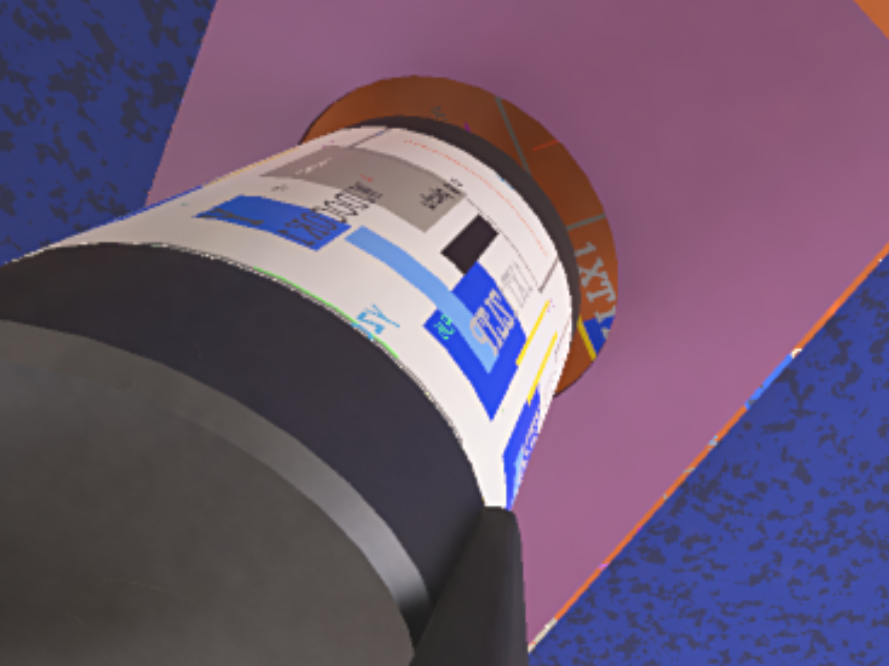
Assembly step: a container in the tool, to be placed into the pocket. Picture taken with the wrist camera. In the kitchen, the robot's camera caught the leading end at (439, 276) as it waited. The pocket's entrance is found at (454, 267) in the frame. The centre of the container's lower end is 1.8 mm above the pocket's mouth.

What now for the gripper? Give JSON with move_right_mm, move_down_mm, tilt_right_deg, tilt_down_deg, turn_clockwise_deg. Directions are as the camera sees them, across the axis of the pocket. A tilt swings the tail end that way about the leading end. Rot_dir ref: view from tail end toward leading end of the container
{"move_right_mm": 2.8, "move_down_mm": -1.2, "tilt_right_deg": 0, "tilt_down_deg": 0, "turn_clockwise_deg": 0}
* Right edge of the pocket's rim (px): (617, 266)
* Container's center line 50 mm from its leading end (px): (344, 381)
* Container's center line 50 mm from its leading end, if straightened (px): (343, 379)
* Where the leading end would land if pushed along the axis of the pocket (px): (442, 273)
